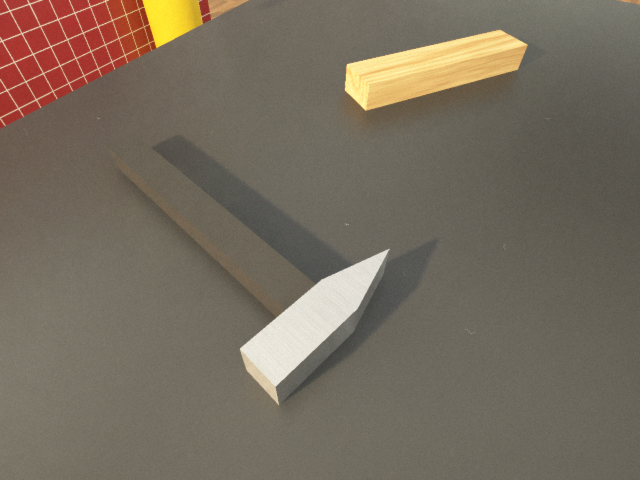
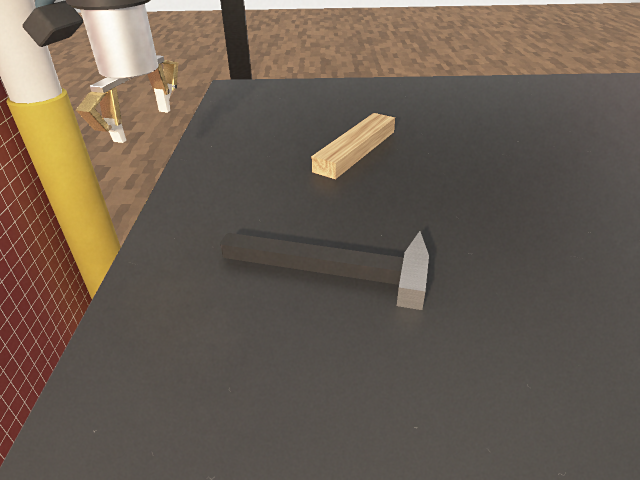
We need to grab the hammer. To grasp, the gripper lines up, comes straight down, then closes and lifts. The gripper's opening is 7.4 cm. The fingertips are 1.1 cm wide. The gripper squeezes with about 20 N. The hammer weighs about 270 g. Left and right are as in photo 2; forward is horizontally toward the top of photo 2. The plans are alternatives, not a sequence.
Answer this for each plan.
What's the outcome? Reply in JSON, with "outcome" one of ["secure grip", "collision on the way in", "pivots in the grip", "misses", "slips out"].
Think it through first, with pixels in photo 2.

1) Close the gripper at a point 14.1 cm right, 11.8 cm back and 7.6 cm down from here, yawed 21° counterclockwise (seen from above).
Open fingertips: (274, 226) and (273, 275)
Their height above the table: 1.1 cm
Way in: clear.
The fingers overlap it by 0.5 cm from their tips.
Width at the pads: 2.3 cm
Once gripped, the pads press on it about 15° from head-on.
Weight: about 270 g
Center of mass: (401, 270), 12.0 cm horizontally from the middle of where it's gripped
That's more twist than the pads can resist.
Answer: {"outcome": "pivots in the grip"}

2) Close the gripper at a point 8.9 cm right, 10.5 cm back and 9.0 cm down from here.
Open fingertips: (205, 277) and (239, 232)
Their height above the table: -0.3 cm
Way in: a finger hits the table at (237, 226).
Answer: {"outcome": "collision on the way in"}
